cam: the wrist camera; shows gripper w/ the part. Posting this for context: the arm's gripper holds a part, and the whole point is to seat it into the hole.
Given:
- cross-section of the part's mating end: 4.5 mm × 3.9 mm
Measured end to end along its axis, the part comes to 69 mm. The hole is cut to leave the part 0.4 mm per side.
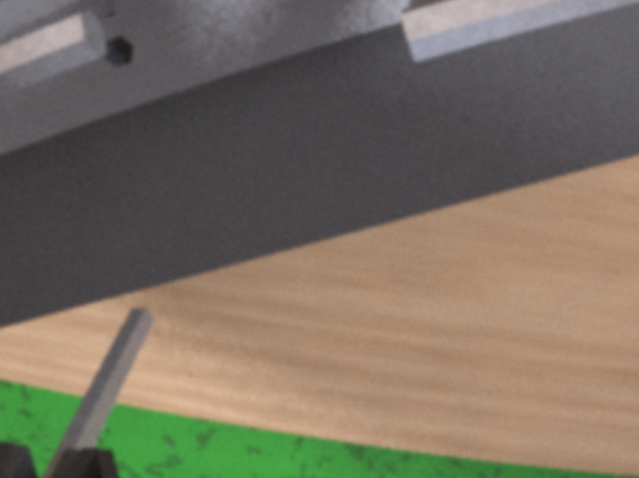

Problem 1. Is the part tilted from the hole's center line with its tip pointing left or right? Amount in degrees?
0 degrees
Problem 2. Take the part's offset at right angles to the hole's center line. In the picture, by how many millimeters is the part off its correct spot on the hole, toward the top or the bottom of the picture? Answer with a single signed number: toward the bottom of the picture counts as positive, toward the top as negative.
+37 mm
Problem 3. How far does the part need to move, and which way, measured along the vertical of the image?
37 mm toward the top
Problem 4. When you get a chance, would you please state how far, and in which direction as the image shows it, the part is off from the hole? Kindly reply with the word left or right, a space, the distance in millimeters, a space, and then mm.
right 5 mm
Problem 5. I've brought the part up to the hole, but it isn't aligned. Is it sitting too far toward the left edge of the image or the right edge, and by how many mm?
The right edge, 5 mm
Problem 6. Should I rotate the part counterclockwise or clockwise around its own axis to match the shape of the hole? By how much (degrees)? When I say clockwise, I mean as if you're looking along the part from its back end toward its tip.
16 degrees counterclockwise
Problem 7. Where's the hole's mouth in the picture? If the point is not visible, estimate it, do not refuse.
(118, 51)
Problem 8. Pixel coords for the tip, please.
(141, 318)
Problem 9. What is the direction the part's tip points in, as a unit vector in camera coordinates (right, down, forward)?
[0.01, -0.42, 0.91]
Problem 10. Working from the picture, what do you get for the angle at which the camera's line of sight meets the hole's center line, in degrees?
23
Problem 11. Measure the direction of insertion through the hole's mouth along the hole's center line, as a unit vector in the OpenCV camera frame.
[0.01, -0.40, 0.92]
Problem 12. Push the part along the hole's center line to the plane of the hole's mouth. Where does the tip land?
(172, 262)
